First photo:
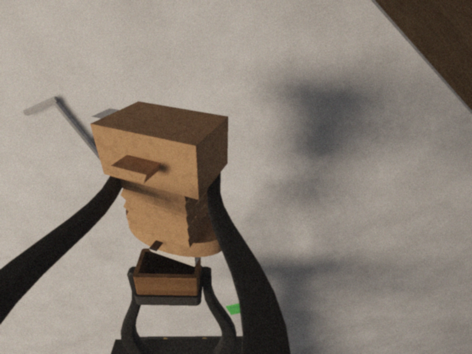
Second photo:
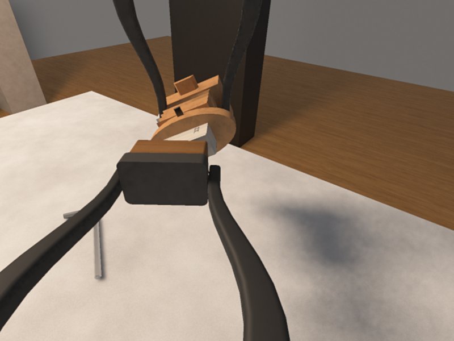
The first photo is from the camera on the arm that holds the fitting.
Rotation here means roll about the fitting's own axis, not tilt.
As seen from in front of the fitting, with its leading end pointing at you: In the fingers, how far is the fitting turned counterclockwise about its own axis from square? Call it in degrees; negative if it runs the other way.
+22
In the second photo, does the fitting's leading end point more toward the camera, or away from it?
Toward
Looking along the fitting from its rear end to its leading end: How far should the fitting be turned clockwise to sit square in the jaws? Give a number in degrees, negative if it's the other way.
-22
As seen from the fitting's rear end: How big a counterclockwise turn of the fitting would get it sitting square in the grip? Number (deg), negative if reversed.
+22
